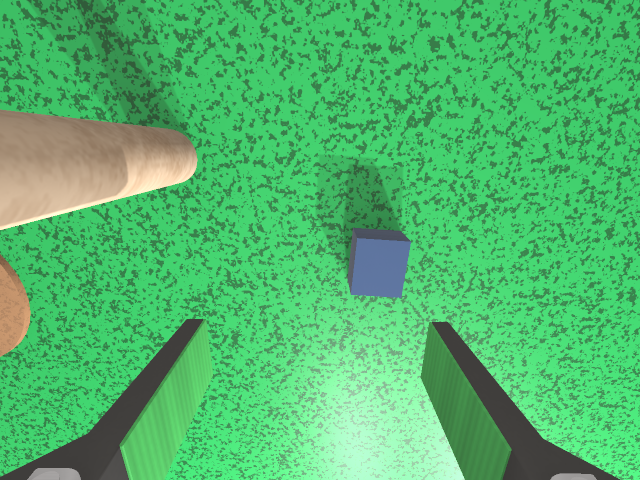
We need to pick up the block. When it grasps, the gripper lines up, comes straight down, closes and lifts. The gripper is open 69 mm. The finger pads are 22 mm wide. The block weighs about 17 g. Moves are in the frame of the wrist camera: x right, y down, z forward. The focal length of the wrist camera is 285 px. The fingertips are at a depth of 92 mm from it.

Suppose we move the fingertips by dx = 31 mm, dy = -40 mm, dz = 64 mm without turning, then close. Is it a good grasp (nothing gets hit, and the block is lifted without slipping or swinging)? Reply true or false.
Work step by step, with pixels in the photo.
Open fingertips: (312, 230) and (438, 232)
Their height above the table: 11 mm
Way in: clear.
The fingers overlap it by 9 mm from their tips.
Width at the pads: 27 mm
Once gripped, the pads press on it head-on.
Weight: about 17 g
Center of mass: (376, 261), 14 mm horizontally from the middle of where it's gripped
The pads can hold that.
Answer: true

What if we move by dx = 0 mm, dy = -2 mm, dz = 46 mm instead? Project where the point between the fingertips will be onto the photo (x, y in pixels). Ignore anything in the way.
(318, 308)
